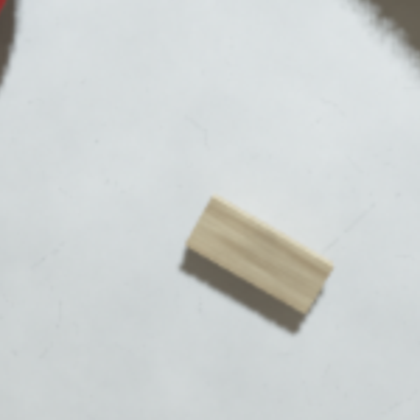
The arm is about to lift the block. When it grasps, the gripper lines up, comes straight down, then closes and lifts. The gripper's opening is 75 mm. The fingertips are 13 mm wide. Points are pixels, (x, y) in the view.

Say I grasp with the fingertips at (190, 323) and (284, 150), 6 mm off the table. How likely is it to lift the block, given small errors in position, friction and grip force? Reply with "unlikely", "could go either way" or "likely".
likely
